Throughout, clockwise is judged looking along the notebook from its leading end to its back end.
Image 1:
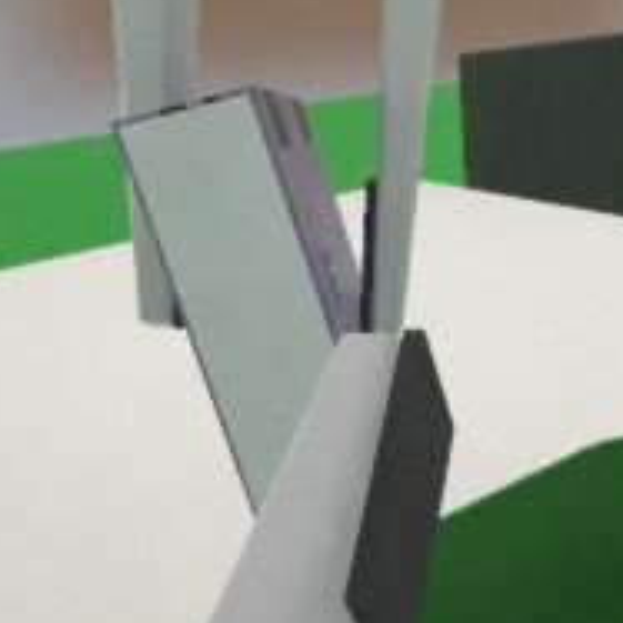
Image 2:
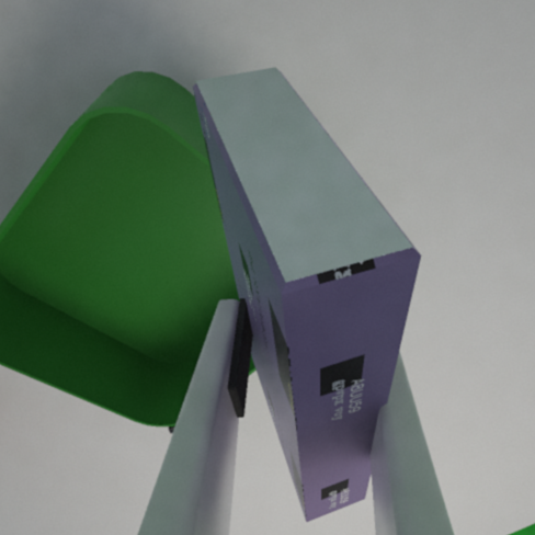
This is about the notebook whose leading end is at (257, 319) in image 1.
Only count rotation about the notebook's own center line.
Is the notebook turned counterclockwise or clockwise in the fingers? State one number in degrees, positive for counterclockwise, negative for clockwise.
19.9
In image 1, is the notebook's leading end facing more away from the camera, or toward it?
toward
